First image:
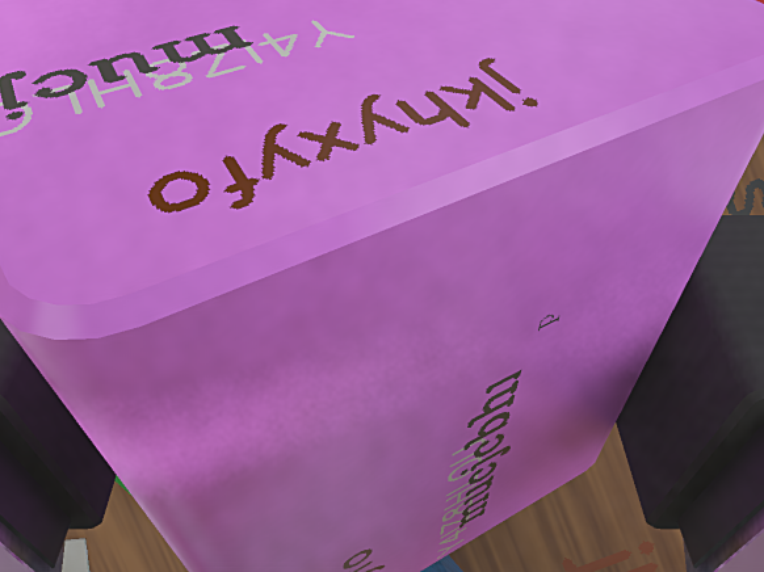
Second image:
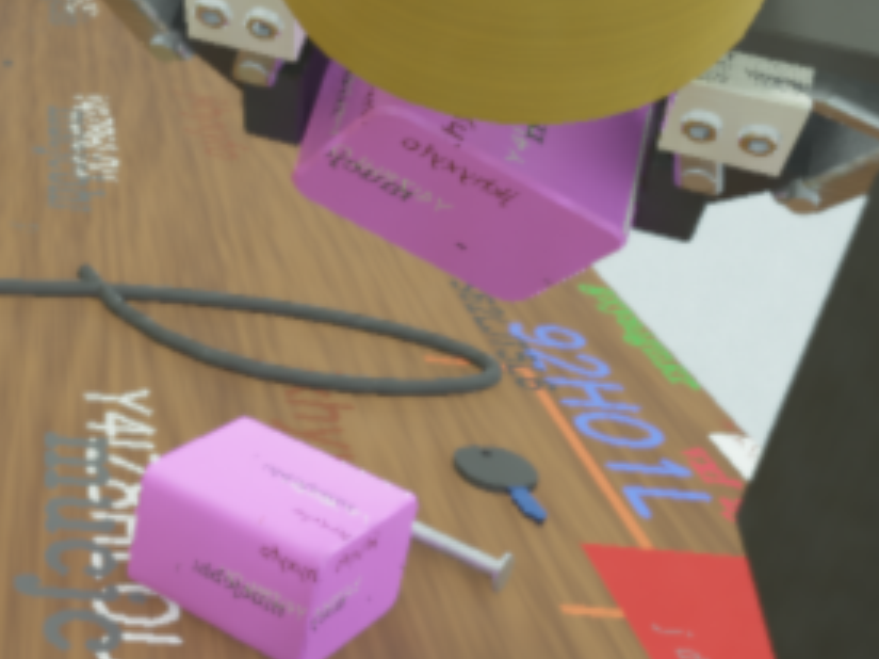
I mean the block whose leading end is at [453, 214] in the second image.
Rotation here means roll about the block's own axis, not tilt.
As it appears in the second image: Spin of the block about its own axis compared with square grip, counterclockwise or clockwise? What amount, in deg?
29° clockwise

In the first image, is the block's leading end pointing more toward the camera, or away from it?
Away
